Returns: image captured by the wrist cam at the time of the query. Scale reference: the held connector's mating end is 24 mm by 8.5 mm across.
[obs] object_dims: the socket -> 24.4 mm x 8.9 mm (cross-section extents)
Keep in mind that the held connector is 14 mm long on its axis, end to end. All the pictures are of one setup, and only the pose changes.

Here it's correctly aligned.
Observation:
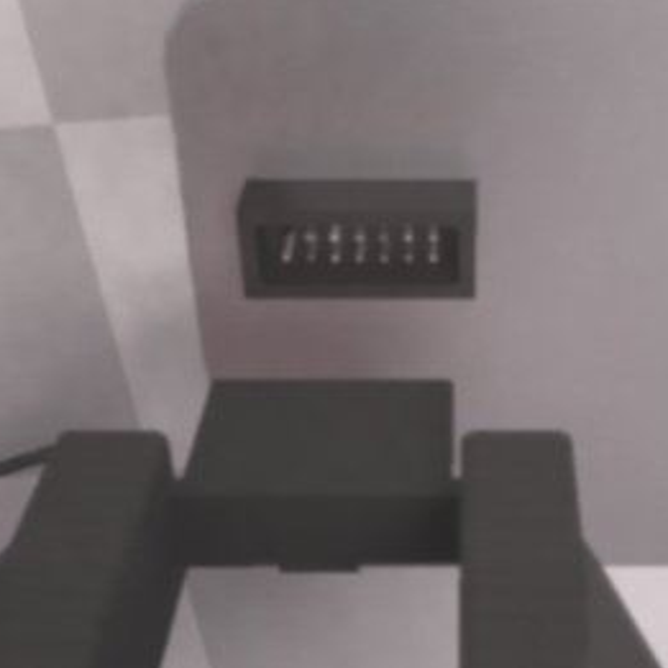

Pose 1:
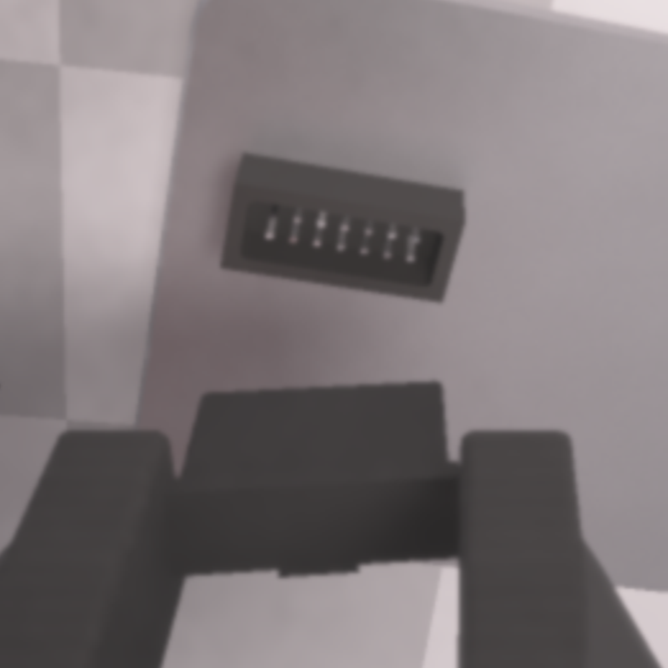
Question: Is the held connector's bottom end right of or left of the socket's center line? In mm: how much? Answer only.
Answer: right, 0.1 mm
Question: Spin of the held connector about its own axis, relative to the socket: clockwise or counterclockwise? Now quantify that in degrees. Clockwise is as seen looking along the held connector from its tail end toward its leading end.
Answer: counterclockwise, 13.1°
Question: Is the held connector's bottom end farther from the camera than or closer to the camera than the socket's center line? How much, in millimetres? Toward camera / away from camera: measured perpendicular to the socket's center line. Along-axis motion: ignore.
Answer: farther, 0.1 mm
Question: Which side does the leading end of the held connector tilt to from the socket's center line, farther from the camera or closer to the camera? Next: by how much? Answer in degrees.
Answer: farther, 8.4°
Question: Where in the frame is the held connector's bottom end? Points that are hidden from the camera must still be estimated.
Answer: (324, 420)
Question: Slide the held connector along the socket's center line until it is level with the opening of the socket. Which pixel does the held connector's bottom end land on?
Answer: (343, 245)

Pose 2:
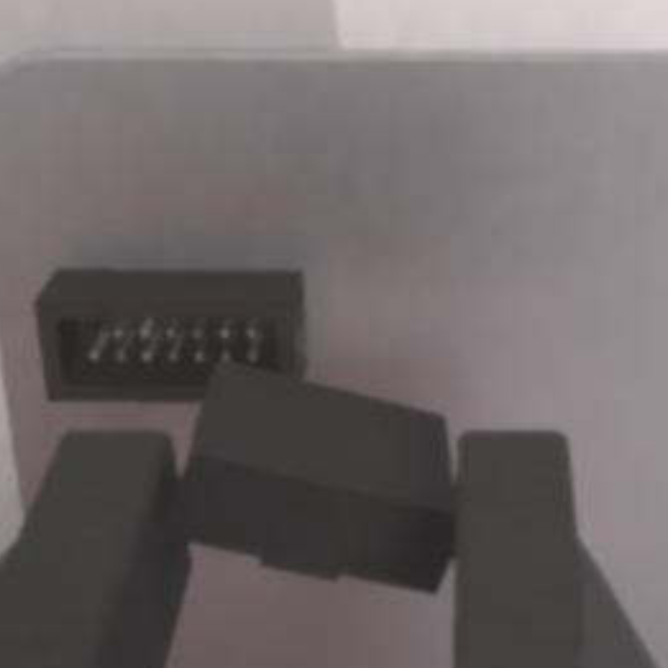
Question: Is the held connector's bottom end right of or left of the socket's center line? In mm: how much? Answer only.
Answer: right, 17.6 mm
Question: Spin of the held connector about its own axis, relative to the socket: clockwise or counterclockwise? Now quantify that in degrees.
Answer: clockwise, 20.9°
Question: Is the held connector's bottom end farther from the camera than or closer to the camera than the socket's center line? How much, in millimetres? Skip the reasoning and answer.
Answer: closer, 6.9 mm
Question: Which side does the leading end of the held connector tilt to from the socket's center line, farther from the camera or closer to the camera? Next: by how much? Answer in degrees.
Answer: farther, 2.3°
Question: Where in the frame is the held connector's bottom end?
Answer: (322, 420)
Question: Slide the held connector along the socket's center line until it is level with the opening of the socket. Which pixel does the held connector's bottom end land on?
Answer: (337, 346)

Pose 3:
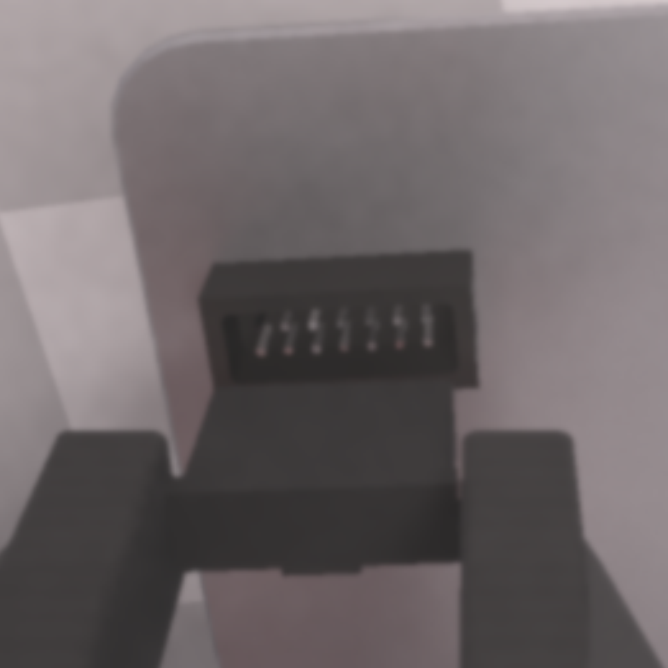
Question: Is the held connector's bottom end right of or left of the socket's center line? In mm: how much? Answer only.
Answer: right, 0.9 mm
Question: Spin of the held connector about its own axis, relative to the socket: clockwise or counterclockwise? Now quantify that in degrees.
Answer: clockwise, 1.0°
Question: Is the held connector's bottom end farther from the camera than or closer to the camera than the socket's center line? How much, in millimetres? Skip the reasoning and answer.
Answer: farther, 3.2 mm
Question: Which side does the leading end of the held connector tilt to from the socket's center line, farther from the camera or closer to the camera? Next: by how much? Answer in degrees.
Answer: 0.0°
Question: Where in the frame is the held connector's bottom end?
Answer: (335, 416)
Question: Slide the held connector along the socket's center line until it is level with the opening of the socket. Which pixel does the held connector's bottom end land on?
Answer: (344, 370)

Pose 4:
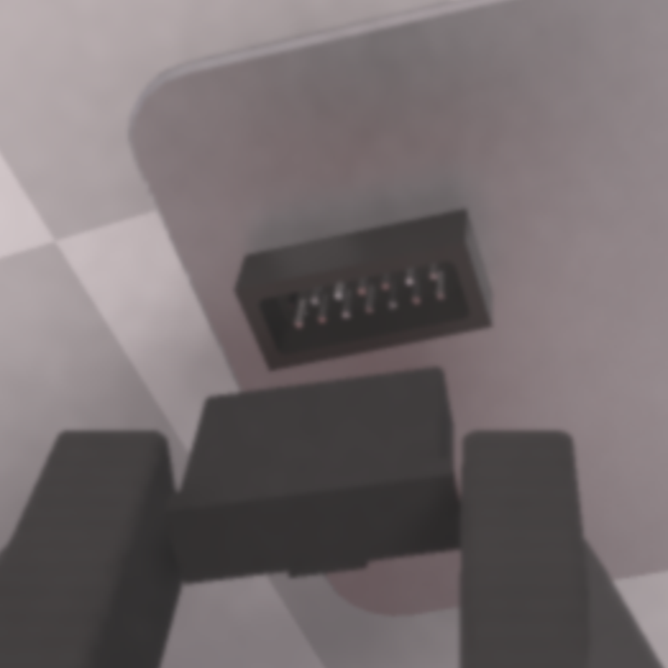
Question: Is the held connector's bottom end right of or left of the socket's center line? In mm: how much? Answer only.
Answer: left, 1.9 mm
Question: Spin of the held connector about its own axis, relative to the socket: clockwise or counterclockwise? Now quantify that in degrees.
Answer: clockwise, 6.6°
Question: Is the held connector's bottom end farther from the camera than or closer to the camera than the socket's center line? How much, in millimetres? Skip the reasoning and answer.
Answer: closer, 4.7 mm
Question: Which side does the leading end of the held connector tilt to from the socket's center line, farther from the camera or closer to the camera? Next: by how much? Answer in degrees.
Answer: farther, 2.6°
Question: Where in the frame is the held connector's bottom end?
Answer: (330, 412)
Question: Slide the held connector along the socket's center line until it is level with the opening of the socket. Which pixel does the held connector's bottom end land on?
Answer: (352, 275)

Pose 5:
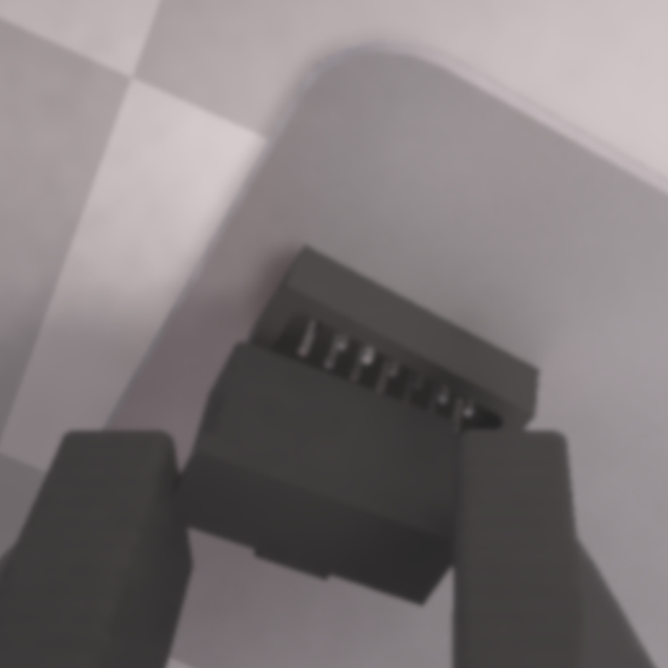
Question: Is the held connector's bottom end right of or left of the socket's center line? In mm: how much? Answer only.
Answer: left, 4.3 mm
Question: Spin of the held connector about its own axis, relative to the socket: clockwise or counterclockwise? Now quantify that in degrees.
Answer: counterclockwise, 2.6°
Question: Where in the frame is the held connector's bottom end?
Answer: (334, 408)
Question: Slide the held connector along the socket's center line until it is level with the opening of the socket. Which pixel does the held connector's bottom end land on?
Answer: (340, 388)

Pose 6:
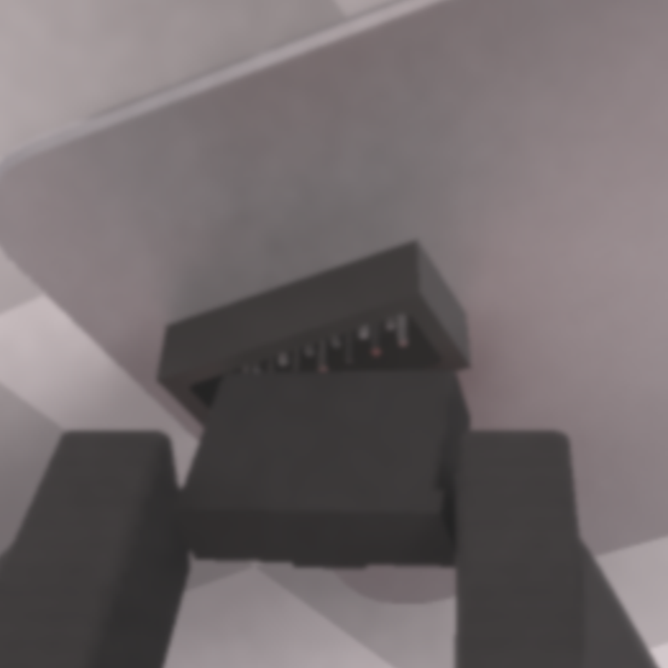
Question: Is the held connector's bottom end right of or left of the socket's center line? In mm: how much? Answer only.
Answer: right, 3.2 mm
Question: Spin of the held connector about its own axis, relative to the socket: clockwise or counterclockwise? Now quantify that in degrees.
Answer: clockwise, 11.0°
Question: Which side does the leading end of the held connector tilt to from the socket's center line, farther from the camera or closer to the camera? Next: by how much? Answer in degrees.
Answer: closer, 1.4°
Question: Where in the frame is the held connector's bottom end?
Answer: (347, 395)
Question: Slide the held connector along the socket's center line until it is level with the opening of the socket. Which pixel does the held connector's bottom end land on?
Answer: (347, 372)
